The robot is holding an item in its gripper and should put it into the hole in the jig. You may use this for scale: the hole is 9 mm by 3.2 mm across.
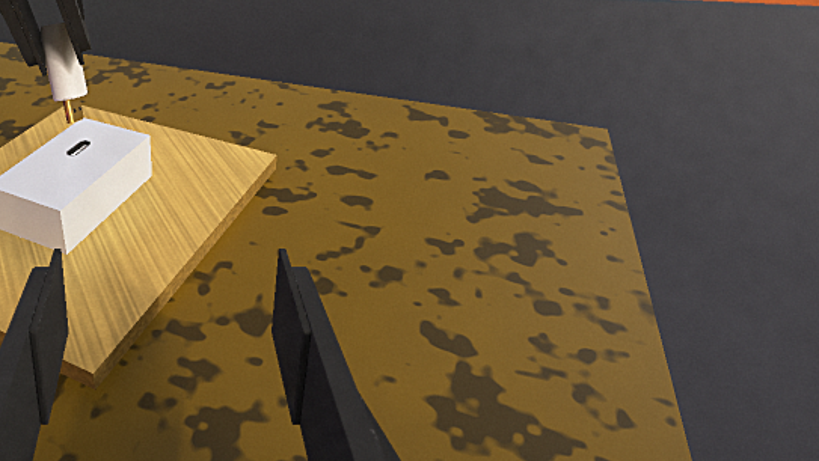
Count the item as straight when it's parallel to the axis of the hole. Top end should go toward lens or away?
toward

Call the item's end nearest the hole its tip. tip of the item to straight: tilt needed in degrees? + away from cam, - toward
+22°

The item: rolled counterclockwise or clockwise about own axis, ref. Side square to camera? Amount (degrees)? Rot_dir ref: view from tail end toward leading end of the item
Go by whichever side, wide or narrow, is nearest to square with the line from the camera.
27 degrees clockwise

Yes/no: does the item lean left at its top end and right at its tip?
yes

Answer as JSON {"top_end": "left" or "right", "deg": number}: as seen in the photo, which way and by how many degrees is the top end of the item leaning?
{"top_end": "left", "deg": 5}

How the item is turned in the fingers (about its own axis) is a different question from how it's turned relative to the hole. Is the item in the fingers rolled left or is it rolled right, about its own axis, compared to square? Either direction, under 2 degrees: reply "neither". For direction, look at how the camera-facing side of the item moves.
left

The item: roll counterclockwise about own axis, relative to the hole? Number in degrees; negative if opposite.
15

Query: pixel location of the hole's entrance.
(78,148)

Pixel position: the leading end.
(75,121)

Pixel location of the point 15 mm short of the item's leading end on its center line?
(65,69)

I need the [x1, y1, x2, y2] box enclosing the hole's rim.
[67, 141, 89, 155]

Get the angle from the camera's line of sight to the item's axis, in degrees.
84

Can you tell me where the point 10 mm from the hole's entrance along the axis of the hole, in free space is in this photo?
(74,118)

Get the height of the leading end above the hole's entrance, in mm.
8

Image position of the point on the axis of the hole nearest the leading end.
(75,123)

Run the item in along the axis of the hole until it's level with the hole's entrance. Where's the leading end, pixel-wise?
(78,145)
